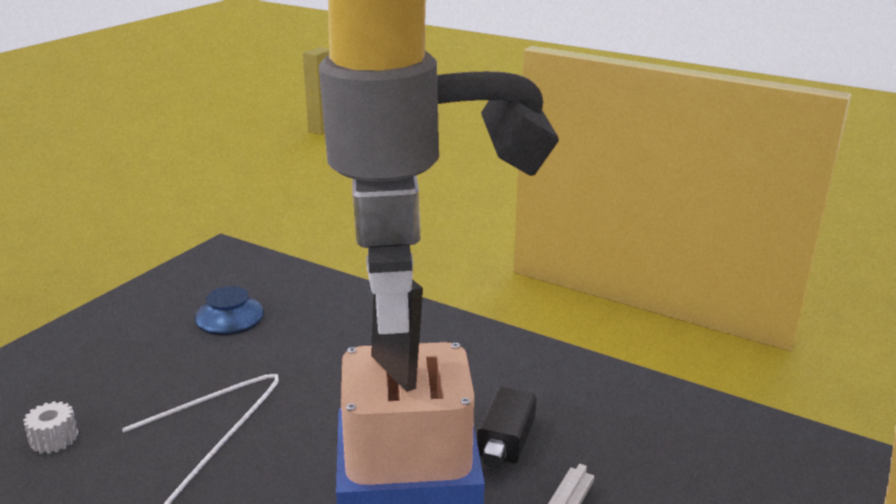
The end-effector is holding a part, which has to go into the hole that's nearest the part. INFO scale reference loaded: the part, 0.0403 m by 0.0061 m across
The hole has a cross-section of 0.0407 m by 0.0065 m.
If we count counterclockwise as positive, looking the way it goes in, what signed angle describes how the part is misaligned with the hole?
28.2°
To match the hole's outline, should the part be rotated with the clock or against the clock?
with
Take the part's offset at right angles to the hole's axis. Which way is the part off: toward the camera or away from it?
Away from the camera, 2.4 mm.
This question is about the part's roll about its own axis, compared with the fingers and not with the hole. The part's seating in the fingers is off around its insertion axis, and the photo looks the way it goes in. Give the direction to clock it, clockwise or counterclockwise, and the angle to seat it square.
clockwise, 28.1°
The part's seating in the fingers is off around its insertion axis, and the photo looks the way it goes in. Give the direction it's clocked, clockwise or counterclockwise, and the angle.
counterclockwise, 28.1°
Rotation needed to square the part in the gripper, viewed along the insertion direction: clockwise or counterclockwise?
Clockwise
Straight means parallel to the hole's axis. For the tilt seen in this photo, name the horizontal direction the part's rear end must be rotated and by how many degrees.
Left, 3.9°
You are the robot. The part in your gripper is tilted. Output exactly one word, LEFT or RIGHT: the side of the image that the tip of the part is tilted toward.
LEFT
